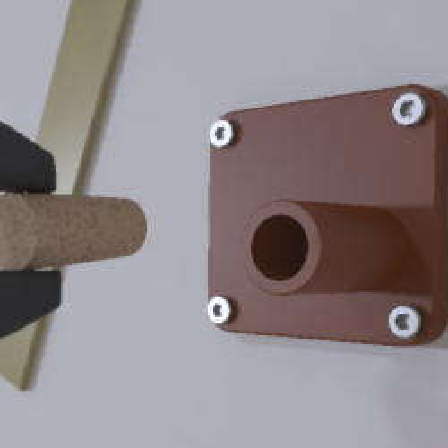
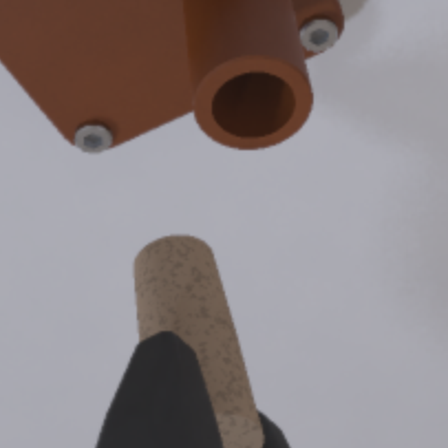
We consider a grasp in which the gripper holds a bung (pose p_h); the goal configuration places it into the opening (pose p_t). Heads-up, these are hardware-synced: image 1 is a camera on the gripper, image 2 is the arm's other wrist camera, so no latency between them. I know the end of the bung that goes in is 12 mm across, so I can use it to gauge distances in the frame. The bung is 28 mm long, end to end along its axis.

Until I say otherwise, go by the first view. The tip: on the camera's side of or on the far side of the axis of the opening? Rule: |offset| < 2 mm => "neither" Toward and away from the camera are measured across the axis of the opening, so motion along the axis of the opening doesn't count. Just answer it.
far side
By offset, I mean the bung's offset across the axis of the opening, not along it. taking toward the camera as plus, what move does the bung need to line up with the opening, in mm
+13.4 mm
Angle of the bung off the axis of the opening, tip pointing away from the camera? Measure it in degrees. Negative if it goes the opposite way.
4.2
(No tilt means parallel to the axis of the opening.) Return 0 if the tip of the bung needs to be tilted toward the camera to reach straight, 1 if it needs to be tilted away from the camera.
0
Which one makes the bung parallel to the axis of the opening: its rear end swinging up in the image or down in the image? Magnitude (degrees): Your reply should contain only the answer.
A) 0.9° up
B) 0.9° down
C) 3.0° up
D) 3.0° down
C
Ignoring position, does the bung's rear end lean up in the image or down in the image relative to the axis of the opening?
down
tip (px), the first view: (123, 227)
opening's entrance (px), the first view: (279, 247)
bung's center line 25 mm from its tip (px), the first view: (25, 231)
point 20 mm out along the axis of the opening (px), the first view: (211, 246)
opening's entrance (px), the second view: (253, 105)
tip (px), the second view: (173, 263)
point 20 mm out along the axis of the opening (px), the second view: (268, 196)
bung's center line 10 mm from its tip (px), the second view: (184, 322)
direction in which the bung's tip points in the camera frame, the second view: [-0.20, -0.65, 0.73]
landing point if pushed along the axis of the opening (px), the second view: (165, 125)
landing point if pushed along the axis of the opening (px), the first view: (222, 230)
